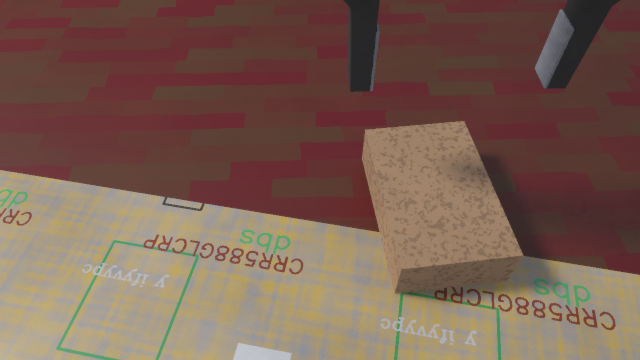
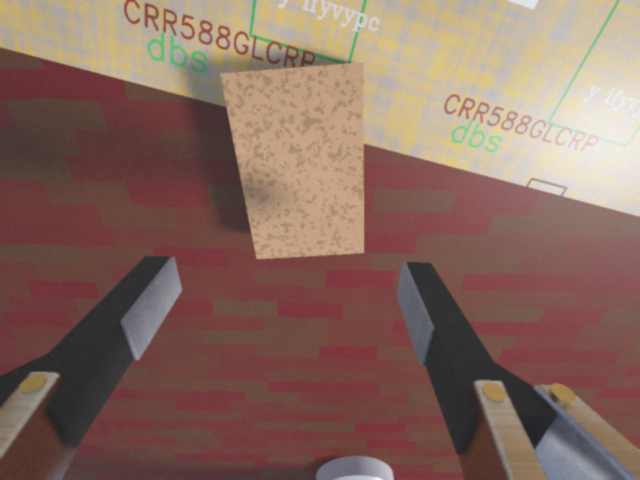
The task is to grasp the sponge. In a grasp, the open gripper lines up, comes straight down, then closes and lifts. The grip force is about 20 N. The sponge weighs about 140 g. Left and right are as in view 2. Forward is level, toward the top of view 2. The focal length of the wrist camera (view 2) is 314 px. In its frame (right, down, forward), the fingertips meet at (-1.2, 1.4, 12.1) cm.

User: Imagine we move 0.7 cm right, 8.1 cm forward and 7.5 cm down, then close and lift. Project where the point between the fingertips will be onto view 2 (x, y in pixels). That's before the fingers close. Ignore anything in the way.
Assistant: (309, 42)

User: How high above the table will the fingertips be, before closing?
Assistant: 1.3 cm

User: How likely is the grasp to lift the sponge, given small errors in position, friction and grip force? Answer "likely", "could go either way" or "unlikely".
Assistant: unlikely

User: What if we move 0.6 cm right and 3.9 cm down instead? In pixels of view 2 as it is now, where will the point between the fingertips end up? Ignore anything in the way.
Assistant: (309, 229)

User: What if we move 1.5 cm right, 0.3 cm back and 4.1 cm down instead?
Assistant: (327, 233)

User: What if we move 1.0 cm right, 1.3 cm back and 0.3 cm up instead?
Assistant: (316, 307)

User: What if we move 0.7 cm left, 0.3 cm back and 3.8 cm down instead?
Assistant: (282, 235)

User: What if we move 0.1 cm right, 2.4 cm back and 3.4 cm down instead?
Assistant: (298, 275)

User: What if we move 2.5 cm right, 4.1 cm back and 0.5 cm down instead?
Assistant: (349, 342)

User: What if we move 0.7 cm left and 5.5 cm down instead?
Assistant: (285, 216)

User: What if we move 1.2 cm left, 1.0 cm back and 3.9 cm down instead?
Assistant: (272, 247)
